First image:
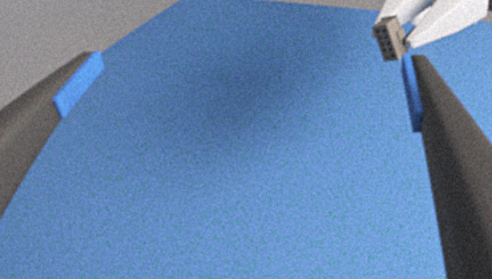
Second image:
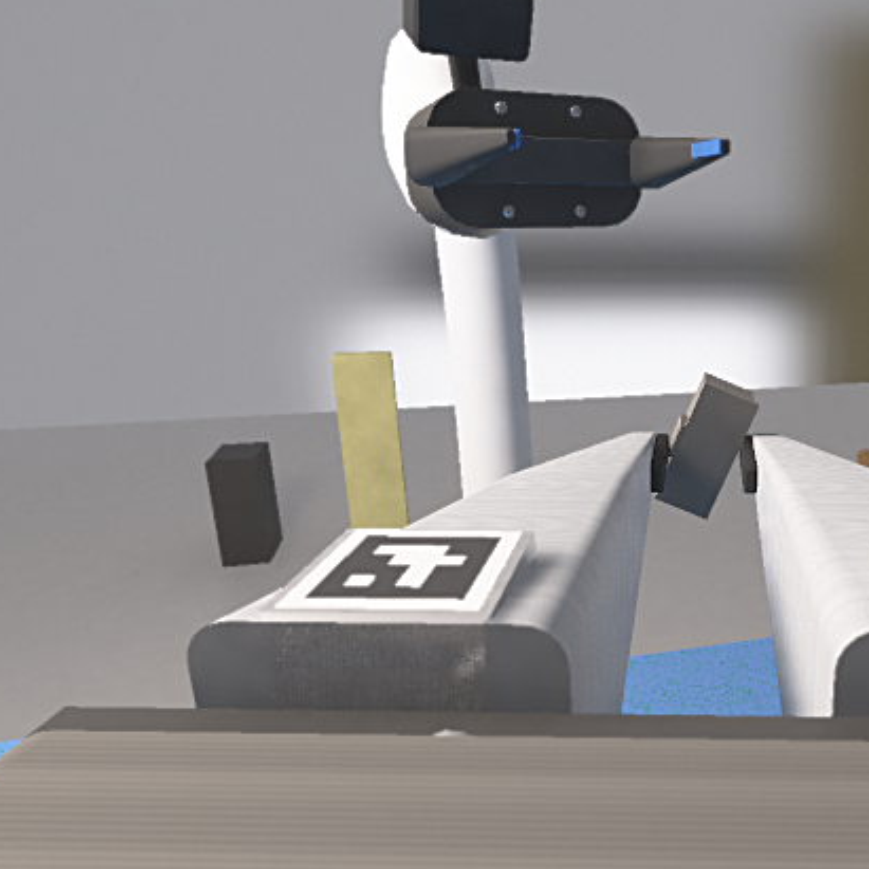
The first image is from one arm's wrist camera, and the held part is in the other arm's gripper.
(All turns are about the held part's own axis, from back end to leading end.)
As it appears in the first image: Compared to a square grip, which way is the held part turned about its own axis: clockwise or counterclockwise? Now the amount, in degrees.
Counterclockwise, 23°
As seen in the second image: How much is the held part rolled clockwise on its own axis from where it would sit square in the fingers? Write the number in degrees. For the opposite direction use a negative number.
23
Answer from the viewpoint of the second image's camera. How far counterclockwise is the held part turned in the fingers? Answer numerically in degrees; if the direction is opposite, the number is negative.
-23
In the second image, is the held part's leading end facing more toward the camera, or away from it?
Away
